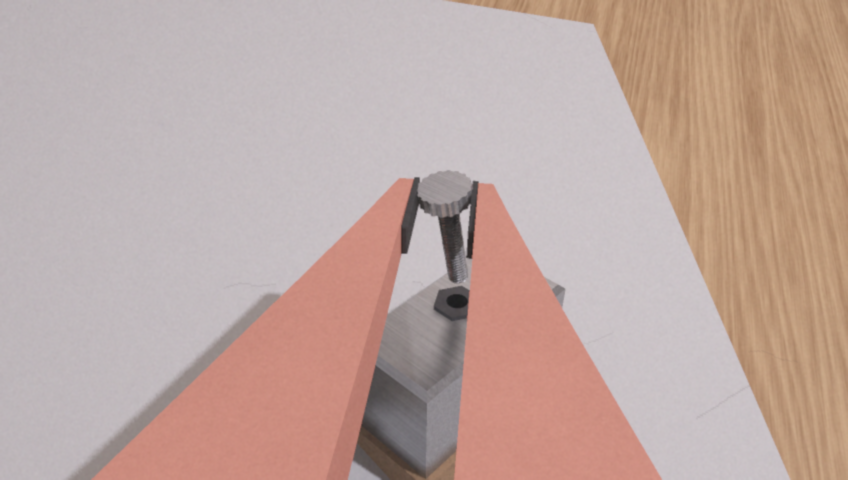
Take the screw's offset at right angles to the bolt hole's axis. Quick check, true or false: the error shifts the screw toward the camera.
False
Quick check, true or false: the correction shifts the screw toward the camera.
True
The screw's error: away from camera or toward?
Away from the camera.
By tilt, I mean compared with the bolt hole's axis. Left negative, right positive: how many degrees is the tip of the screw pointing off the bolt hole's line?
9°
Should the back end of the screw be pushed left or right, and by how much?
Right, 9°
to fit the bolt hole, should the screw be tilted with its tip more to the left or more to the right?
left
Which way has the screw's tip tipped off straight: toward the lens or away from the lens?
Away from the lens, by 5°.
